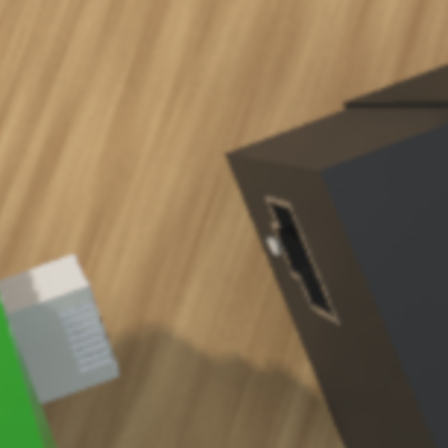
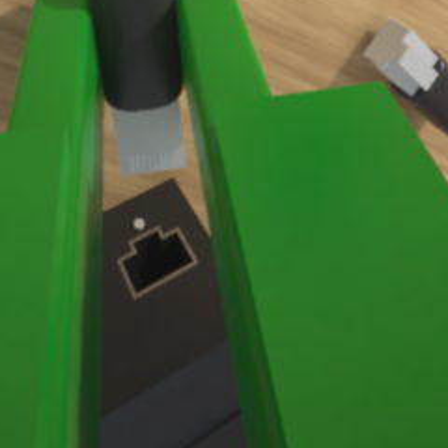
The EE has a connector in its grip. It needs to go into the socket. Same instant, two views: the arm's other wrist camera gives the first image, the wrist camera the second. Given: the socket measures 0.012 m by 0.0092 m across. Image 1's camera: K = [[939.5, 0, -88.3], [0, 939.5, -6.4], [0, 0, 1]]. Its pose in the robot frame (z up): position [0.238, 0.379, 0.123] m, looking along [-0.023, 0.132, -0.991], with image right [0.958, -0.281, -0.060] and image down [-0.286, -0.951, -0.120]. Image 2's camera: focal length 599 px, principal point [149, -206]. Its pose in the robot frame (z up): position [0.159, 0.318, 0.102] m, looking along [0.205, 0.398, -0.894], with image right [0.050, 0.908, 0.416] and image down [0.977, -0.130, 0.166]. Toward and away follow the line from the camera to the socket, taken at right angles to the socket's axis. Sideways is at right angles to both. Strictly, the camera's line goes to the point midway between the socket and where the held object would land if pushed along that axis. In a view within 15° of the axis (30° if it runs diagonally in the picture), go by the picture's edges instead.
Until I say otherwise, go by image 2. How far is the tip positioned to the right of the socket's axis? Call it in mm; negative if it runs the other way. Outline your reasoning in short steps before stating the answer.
Tip at [152, 157], socket at [157, 261]
Gap along the axis ≈ 22.9 mm
Pushed straight in, it lands at [165, 257]
Its miss has a component of 8.9 px to the right
Scale that way ≈ 5.3 px/mm
Offset = 8.9 / 5.3 = 1.7 mm
Final answer: 1.7
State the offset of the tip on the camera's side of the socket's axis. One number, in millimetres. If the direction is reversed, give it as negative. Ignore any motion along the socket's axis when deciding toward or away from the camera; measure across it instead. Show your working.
Image 2: tip at [152, 157], socket at [157, 261]
Image 1: tip at [97, 313], socket at [300, 257]
Let g be the gap along the axis, d the offset away from image 2's camera, and s the offset to the right in image 2
s ≈ 1.7 mm
In image 2 it looks 14.8 mm out along the axis: 0.63 g + 0.78 d - 0.01 s = 14.8
In image 1 it looks 22.0 mm out along the axis: 0.97 g + 0.21 d - 0.13 s = 22.0
Solving: g = 22.8 mm, d = 0.6 mm
Final answer: -0.6
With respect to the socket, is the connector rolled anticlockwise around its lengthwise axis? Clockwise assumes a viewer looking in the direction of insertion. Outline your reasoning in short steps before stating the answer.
Across its tip, its midline runs from [120, 162] to [184, 153]
Matched to the socket, that would run from [123, 171] to [180, 144]
So it's rolled about 21° clockwise
Final answer: no
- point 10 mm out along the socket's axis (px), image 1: [214, 288]
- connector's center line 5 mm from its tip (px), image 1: [54, 328]
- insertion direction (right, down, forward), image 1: [0.94, -0.35, -0.01]
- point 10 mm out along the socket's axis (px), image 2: [151, 219]
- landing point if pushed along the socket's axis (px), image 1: [294, 241]
